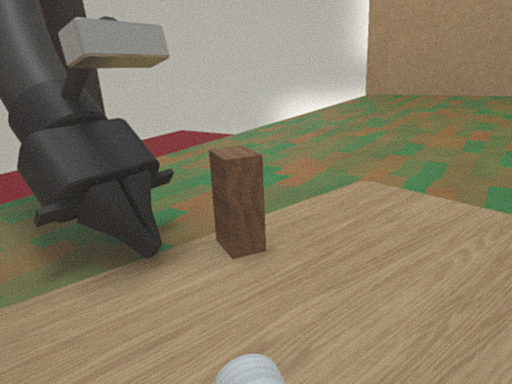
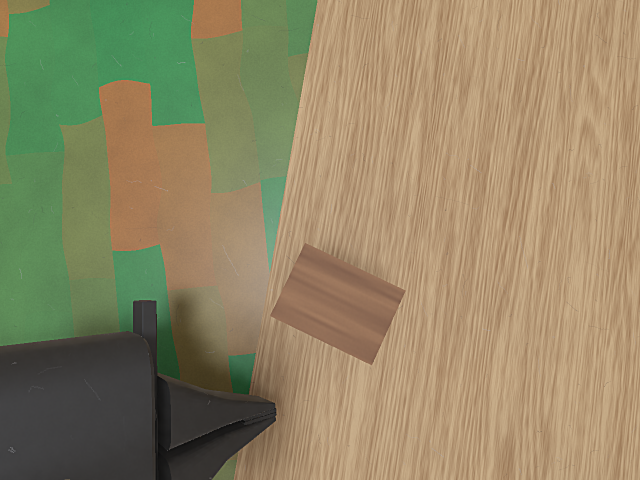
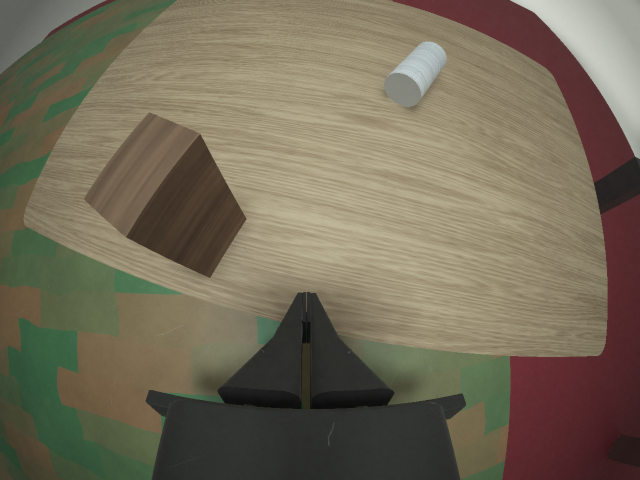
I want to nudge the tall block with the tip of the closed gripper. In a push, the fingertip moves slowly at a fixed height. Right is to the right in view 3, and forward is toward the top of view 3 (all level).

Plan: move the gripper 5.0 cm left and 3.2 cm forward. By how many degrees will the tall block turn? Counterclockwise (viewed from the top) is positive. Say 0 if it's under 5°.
0

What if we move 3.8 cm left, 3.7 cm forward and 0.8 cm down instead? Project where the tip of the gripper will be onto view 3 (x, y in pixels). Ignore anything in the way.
[239, 237]

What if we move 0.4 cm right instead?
[314, 303]

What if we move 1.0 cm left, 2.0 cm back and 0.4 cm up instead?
[286, 343]

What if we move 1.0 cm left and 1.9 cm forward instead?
[288, 265]

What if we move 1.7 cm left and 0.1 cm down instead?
[272, 303]
